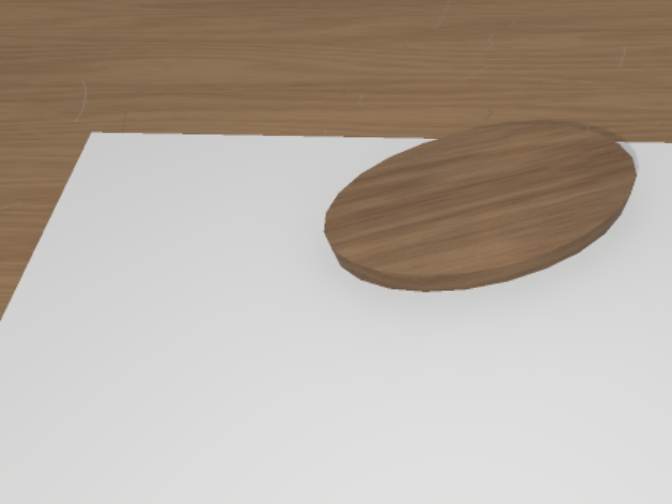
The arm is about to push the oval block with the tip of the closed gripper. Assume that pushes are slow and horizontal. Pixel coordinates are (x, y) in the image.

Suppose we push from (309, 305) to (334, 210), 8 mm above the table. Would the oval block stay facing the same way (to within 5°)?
No
